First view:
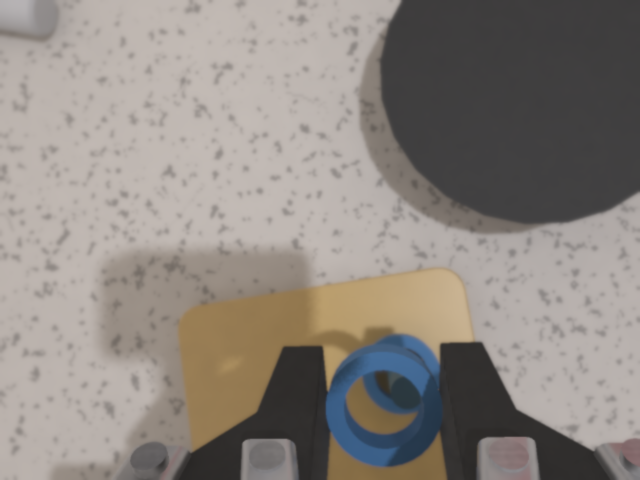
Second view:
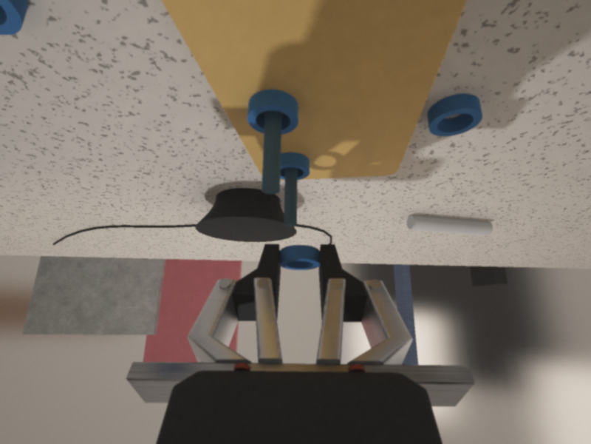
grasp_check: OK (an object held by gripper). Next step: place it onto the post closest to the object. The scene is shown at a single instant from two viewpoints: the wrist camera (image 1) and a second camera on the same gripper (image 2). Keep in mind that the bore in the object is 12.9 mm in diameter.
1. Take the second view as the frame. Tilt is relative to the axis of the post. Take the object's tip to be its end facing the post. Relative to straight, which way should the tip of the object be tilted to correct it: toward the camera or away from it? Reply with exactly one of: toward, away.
toward
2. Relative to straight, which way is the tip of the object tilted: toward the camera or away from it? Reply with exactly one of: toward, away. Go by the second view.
away
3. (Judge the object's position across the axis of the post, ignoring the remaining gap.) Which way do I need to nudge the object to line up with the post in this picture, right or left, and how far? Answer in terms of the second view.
Left, 4.6 mm
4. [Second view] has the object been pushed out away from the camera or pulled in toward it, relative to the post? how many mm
pushed out away from the camera, 1.2 mm
